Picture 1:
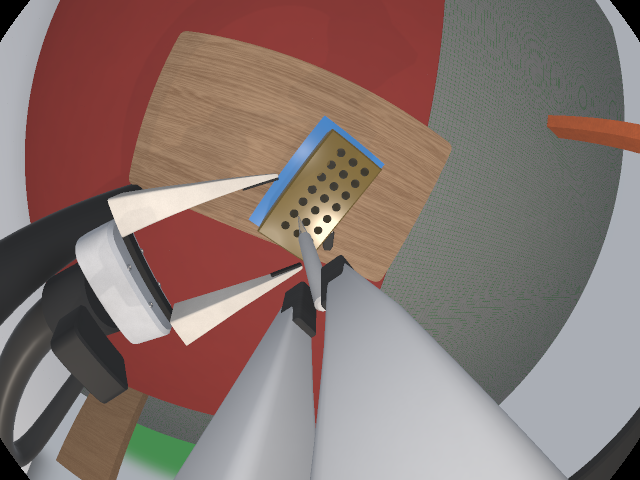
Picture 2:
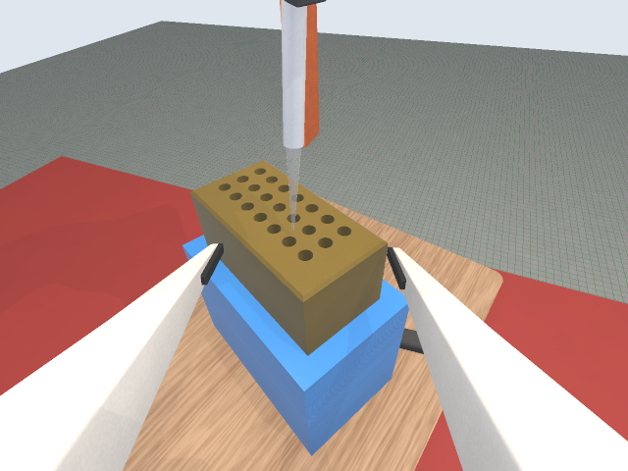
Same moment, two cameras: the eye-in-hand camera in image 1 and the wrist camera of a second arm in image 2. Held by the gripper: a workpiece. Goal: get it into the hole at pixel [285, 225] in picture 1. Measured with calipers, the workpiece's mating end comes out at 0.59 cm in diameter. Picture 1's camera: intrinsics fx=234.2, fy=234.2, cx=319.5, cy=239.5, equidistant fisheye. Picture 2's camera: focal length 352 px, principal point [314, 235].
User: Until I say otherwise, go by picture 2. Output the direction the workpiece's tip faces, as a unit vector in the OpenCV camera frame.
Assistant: [-0.04, 0.80, 0.60]
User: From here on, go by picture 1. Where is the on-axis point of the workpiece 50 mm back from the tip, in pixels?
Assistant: [306, 245]
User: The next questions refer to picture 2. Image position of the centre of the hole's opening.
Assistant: [305, 255]
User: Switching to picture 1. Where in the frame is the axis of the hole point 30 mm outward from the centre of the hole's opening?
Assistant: [282, 239]
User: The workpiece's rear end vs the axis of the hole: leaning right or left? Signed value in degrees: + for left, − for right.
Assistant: -7
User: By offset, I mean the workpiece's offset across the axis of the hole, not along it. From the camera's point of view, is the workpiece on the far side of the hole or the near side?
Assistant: The near side
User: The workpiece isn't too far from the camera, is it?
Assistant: No, it isn't.
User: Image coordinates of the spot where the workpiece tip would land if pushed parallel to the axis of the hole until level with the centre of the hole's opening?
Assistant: [298, 215]
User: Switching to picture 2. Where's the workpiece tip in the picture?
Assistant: [293, 229]
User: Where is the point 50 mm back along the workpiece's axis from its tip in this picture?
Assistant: [293, 120]
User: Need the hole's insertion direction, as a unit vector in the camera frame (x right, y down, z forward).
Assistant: [0.03, 0.74, 0.68]
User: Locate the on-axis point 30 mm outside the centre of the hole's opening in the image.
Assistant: [301, 200]
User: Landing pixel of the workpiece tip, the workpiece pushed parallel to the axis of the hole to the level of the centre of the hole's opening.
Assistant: [293, 236]
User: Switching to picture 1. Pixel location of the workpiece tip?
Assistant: [298, 216]
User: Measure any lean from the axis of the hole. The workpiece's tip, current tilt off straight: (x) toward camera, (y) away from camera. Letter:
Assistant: x
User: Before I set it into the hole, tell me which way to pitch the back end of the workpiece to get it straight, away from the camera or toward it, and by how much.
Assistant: Toward the camera by 2°
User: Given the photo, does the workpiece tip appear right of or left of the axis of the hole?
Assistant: right
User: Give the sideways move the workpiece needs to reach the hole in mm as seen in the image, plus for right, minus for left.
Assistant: -9.0 mm
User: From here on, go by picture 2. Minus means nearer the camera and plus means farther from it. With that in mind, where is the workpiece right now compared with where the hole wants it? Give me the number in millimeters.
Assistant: +12.5 mm
